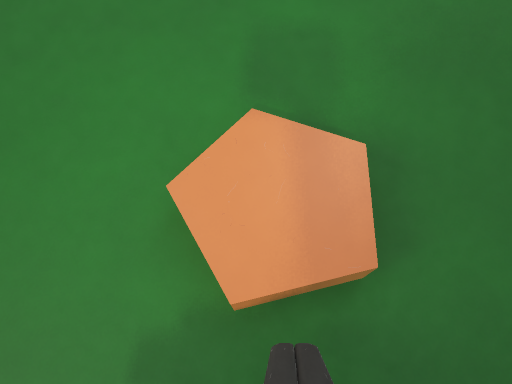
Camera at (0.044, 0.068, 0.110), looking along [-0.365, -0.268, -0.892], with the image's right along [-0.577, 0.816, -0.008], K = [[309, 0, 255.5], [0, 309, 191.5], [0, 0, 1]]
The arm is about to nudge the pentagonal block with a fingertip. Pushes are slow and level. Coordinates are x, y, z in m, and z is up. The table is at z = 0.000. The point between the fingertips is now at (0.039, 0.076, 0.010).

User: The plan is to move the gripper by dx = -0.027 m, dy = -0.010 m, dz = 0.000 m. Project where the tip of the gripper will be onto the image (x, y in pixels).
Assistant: (311, 252)

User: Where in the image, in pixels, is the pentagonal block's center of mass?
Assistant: (276, 203)

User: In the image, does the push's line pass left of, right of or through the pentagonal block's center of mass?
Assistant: Right of it

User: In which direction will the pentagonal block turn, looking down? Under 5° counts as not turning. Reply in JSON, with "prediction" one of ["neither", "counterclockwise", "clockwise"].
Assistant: {"prediction": "counterclockwise"}
